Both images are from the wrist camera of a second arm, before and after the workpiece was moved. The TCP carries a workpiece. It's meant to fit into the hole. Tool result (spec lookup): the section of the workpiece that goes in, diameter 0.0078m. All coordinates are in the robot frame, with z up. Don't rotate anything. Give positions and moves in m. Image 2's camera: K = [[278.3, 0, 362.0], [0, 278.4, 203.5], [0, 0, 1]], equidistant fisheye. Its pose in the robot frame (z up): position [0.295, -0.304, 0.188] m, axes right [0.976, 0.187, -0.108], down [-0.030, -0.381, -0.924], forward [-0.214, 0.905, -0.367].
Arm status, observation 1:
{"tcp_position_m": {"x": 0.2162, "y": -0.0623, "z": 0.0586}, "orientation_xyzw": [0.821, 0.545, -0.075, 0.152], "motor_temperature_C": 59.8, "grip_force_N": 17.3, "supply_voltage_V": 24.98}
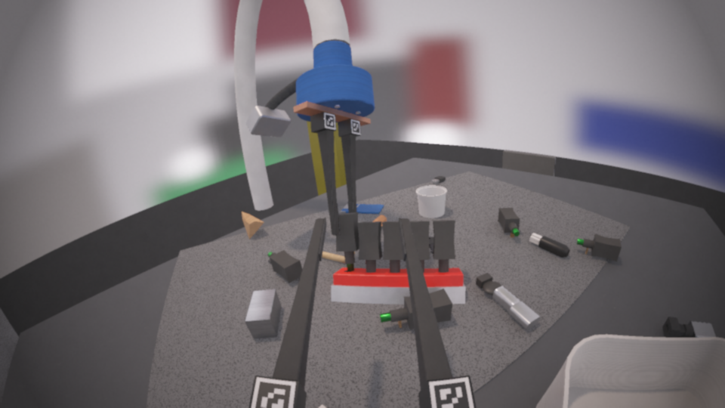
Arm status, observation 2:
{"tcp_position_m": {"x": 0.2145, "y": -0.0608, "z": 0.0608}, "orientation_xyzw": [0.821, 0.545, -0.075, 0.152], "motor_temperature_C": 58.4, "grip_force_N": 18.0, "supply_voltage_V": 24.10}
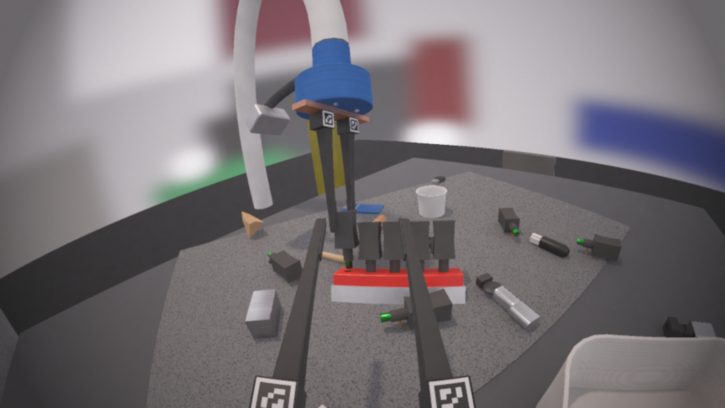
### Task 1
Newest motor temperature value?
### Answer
58.4 C
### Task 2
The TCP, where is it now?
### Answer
{"x": 0.2145, "y": -0.0608, "z": 0.0608}
